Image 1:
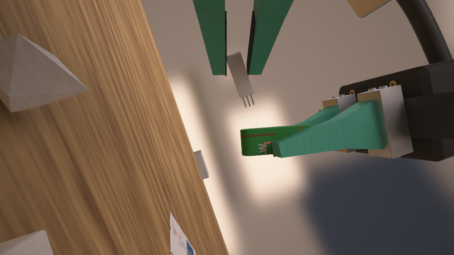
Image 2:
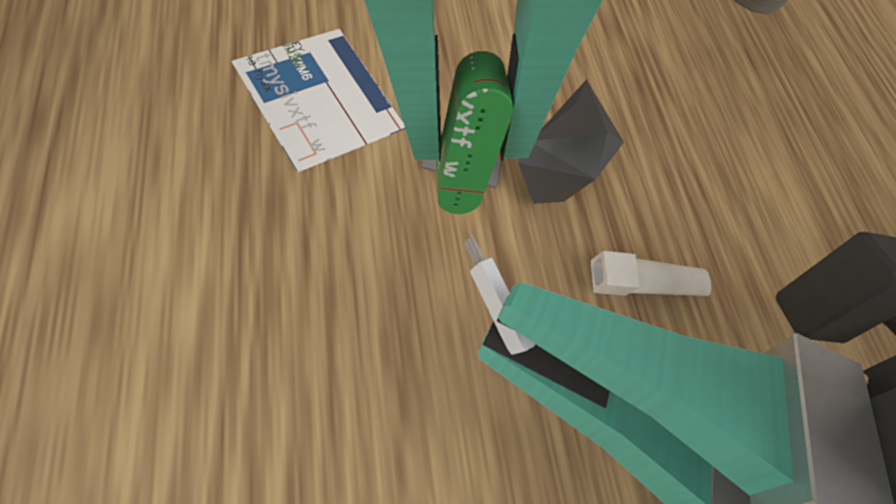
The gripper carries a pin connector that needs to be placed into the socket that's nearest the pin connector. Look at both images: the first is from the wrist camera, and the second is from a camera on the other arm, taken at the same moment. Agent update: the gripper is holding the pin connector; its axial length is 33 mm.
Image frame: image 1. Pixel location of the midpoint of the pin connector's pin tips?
(249, 105)
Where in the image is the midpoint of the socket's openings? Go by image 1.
(251, 128)
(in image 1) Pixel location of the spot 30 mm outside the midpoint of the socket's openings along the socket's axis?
(247, 81)
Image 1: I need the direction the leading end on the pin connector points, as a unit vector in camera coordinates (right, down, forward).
[0.33, 0.81, 0.49]
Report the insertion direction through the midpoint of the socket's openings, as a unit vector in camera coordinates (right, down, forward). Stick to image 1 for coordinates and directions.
[0.07, 1.00, 0.04]
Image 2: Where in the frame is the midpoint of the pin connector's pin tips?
(468, 239)
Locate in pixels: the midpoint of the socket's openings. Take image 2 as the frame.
(457, 199)
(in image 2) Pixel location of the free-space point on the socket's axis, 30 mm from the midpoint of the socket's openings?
(464, 287)
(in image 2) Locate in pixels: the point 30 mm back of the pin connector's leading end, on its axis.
(517, 339)
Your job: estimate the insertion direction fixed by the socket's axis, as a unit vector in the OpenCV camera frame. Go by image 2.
[-0.05, -0.81, 0.58]
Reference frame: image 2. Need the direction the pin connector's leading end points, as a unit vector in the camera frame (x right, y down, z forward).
[-0.43, -0.89, 0.18]
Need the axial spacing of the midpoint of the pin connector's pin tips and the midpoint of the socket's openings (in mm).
14.4 mm
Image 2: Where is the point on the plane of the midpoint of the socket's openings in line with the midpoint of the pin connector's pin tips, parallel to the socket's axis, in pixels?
(464, 200)
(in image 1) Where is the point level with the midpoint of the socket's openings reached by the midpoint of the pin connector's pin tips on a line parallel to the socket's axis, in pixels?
(251, 128)
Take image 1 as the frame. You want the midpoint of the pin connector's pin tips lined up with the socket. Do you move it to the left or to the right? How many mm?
Left, 0.3 mm
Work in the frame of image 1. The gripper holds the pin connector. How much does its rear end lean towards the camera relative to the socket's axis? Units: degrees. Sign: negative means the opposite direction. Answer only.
+30
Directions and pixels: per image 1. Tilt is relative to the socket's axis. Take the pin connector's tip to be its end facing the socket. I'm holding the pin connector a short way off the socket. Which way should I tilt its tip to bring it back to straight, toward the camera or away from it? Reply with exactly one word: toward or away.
toward
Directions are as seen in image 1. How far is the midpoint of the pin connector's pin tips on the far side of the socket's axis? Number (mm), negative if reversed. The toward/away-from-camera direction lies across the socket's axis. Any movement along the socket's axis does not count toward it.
-2.1
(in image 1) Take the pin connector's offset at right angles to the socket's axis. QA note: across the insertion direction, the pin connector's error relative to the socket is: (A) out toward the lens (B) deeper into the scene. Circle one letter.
A
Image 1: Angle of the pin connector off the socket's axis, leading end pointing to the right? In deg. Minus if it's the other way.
+13
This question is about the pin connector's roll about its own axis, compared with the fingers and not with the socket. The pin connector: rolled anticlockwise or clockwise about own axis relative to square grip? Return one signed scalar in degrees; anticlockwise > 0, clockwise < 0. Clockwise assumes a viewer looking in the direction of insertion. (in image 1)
+6
